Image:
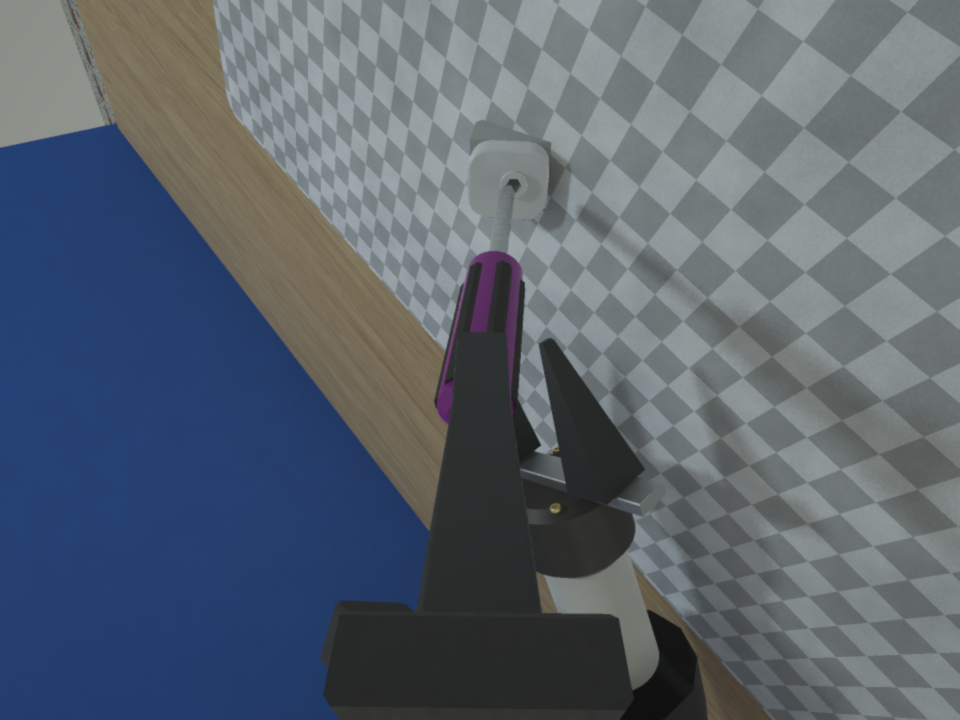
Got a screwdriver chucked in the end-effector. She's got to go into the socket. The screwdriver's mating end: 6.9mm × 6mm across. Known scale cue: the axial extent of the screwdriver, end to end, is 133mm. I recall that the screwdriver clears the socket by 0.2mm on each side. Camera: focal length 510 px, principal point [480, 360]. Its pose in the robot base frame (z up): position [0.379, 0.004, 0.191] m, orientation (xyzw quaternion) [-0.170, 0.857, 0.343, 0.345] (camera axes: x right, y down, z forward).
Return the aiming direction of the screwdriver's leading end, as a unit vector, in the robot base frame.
[0.63, 0.04, -0.78]

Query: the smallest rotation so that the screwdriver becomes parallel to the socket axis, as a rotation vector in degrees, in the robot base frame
[0, 0, 0]

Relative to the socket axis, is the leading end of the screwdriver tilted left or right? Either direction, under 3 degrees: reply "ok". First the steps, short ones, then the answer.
Leading end at [507, 191]
50 mm back along its center line: [498, 249]
If it were straight, that would be at [498, 249]
The difference has a component of 0.0 px right
At about 2.72 px/mm, that's 0.0 / 2.72 = 0.0 mm
Its rear end leans asin(0.0 / 50) = 0° that way
So: ok

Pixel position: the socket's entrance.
[513, 185]

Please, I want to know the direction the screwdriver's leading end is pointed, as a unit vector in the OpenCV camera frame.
[0.10, -0.67, 0.74]

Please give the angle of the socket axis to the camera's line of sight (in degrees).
23 degrees

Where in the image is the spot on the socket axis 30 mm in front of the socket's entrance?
[509, 216]

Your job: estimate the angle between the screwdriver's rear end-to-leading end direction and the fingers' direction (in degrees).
5 degrees

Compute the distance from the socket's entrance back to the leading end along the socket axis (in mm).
8.6 mm

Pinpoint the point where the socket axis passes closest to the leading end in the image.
[512, 194]

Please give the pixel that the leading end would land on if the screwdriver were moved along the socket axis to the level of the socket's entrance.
[508, 183]
